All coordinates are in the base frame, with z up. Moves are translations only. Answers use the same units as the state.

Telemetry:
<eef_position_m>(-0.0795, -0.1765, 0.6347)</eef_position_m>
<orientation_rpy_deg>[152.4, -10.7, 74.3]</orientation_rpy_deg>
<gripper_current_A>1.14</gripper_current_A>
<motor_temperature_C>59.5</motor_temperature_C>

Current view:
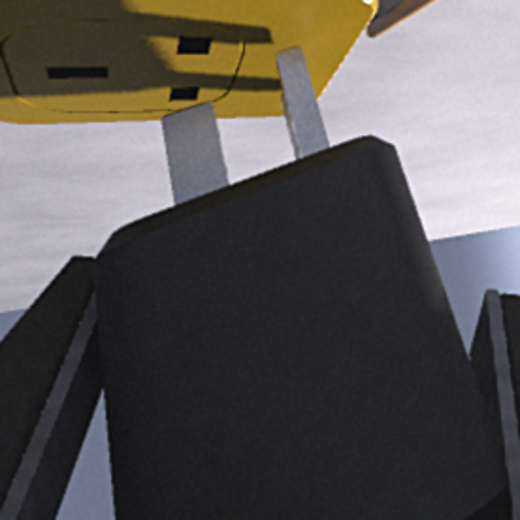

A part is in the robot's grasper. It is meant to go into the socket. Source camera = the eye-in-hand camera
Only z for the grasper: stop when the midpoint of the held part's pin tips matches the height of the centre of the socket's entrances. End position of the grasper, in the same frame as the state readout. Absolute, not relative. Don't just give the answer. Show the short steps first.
Now at (-0.0795, -0.1765, 0.6347)
Move by (0.0000, 0.0000, -0.0042)
x: -0.0795 + 0.0000 = -0.0795
y: -0.1765 + 0.0000 = -0.1765
z: 0.6347 - 0.0042 = 0.6305
So: (-0.0795, -0.1765, 0.6305)

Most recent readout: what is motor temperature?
59.5 C
